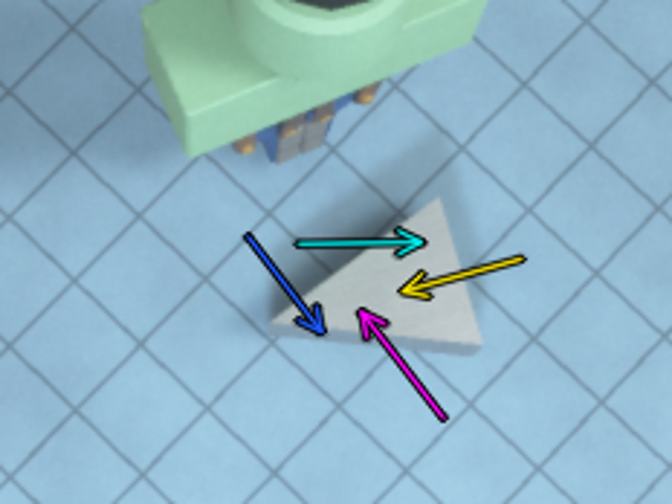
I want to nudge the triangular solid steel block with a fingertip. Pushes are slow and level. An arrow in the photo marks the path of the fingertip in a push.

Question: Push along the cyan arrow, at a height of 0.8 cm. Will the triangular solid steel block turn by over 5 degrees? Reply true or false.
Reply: true
